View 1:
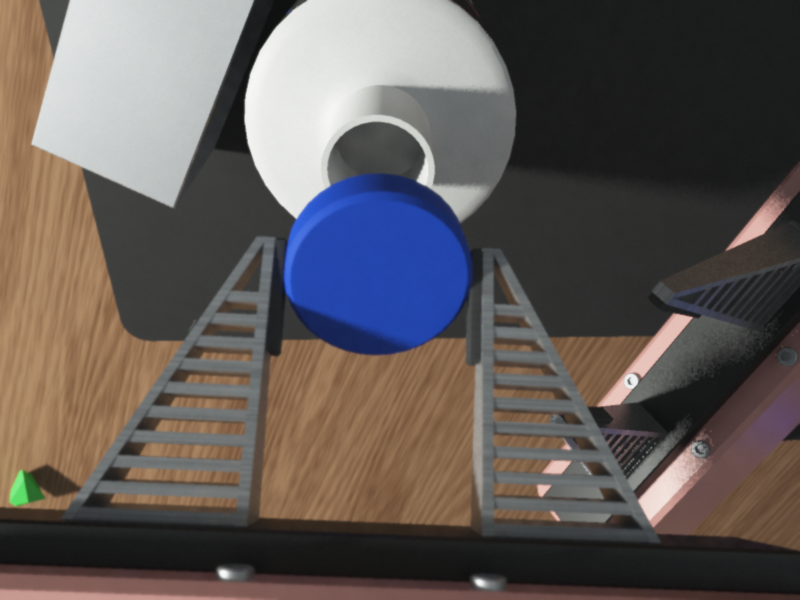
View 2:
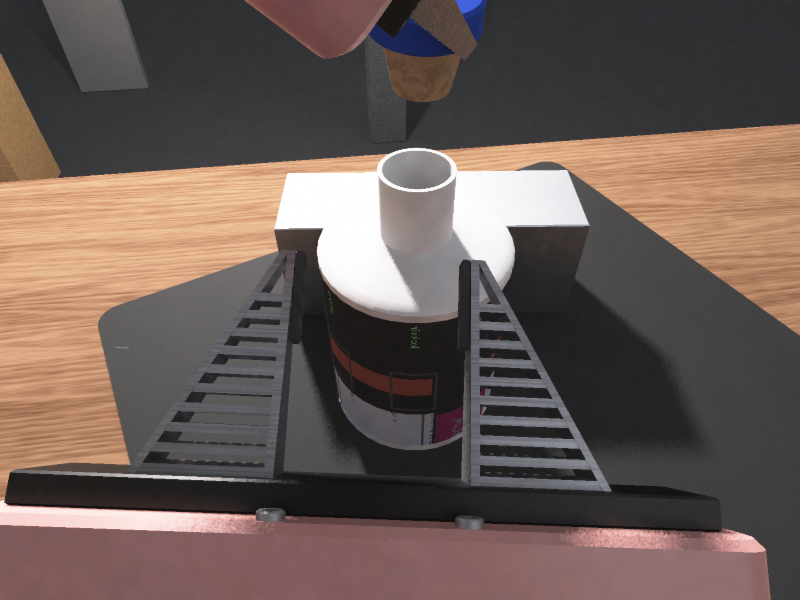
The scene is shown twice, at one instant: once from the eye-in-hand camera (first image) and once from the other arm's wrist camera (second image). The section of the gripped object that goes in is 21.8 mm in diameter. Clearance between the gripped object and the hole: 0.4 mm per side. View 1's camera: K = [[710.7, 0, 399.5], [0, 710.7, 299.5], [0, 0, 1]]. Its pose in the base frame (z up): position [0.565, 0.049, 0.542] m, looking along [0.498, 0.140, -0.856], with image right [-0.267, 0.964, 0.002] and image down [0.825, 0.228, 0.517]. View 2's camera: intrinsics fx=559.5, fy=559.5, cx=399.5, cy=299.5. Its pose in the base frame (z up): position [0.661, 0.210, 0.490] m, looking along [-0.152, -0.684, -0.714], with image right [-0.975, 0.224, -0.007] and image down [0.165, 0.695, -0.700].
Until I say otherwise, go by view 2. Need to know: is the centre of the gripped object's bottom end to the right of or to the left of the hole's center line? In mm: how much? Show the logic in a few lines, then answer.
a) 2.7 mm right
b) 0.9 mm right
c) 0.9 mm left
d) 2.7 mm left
Leading end at (421, 86), hole at (417, 168)
Gap along the axis ≈ 26.8 mm
Pushed straight in, it lands at (419, 167)
Its miss has a component of 2.7 px right
Scale that way ≈ 3.13 px/mm
Offset = 2.7 / 3.13 = 0.9 mm
Answer: b
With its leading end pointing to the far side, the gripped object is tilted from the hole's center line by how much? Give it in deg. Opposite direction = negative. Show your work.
If it were straight, the gripped object would be seen about 65° from end-on
It's seen about 62° from end-on
Its tail end leans 65 - 62 = 3° to the near side, so its leading end points to the far side
Answer: 3
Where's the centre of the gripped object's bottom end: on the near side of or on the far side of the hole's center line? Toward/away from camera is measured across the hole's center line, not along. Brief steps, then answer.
View 2: leading end at (421, 86), hole at (417, 168)
View 1: leading end at (373, 216), hole at (377, 171)
Let g be the gap along the axis, d the offset away from view 2's camera, and s the offset to the right in view 2
s ≈ 0.9 mm
In view 2 it looks 22.9 mm out along the axis: 0.84 g + 0.54 d = 22.9
In view 1 it looks -0.2 mm across the axis (right is positive): -0.9 d + 0.43 s = -0.2
Solving: g = 26.8 mm, d = 0.7 mm
Answer: far side
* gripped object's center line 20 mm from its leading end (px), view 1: (378, 267)
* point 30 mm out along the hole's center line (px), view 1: (373, 229)
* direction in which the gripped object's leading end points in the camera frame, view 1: [-0.07, -0.52, 0.85]
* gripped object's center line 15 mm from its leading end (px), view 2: (424, 33)
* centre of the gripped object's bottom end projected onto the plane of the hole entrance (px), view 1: (377, 166)
